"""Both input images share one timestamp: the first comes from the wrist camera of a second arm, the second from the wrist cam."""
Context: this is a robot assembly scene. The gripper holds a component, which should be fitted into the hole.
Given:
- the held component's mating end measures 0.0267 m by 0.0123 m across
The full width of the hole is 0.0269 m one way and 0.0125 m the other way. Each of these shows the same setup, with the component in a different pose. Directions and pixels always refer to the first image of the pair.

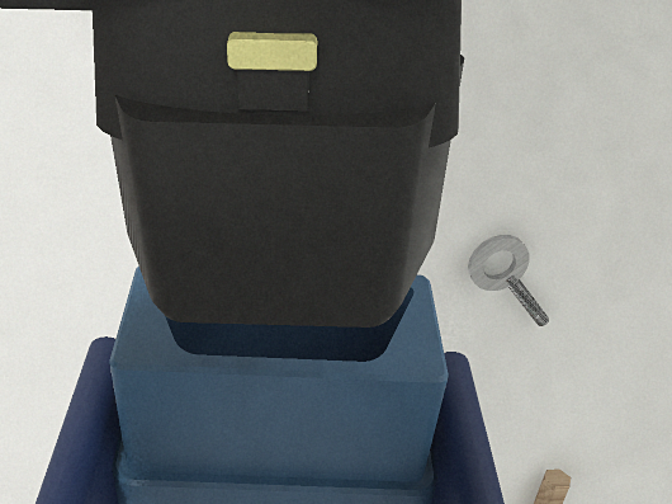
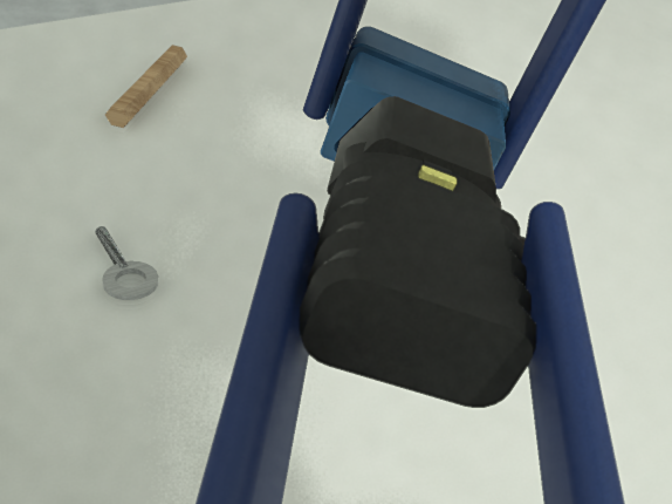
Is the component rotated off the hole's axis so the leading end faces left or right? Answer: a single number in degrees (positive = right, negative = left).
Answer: +2

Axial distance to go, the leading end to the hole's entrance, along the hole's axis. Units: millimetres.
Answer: 9 mm

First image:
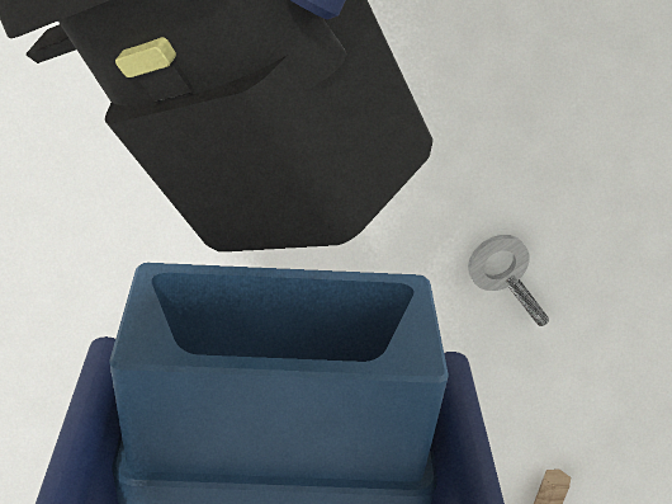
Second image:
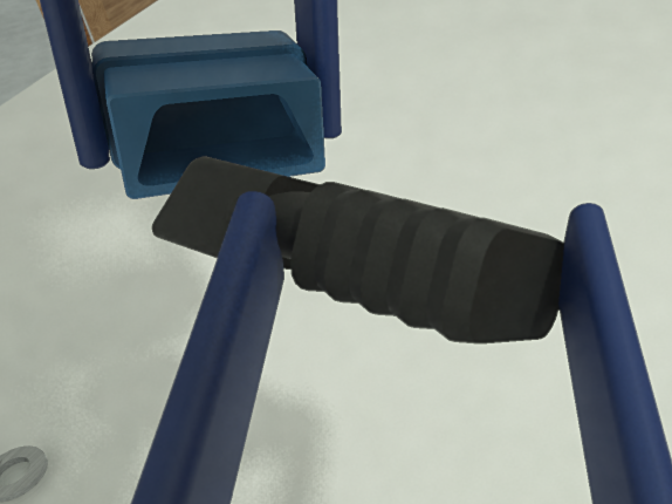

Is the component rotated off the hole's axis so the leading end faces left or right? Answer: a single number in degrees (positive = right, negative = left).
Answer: +32

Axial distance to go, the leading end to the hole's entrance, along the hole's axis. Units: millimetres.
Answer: 8 mm
